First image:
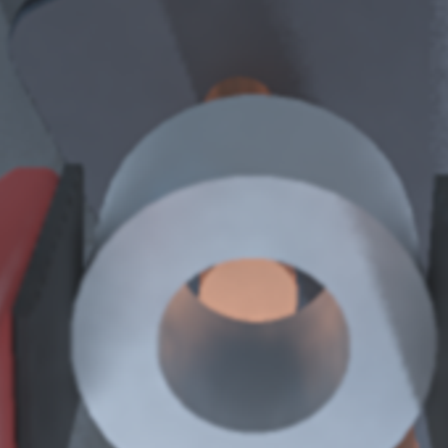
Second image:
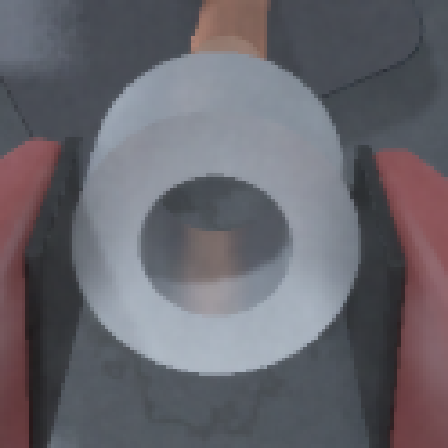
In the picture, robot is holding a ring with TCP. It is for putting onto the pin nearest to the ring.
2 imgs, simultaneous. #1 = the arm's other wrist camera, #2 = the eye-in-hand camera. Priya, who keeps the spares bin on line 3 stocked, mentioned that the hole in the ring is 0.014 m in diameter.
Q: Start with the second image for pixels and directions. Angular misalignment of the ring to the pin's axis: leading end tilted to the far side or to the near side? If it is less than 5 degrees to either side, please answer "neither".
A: neither

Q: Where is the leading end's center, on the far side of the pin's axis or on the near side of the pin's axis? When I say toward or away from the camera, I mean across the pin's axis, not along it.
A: Far side

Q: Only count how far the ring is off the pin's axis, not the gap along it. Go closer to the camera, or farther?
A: Closer.
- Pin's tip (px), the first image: (248, 298)
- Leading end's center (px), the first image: (256, 244)
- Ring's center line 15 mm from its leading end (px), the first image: (254, 321)
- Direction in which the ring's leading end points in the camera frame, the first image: [0.02, -0.34, 0.94]
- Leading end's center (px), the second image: (217, 170)
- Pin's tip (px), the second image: (225, 74)
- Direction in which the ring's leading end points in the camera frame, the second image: [0.02, -0.34, 0.94]
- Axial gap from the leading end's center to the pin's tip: 7 mm
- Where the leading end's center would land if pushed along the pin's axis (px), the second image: (220, 147)
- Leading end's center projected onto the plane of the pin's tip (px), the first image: (254, 211)
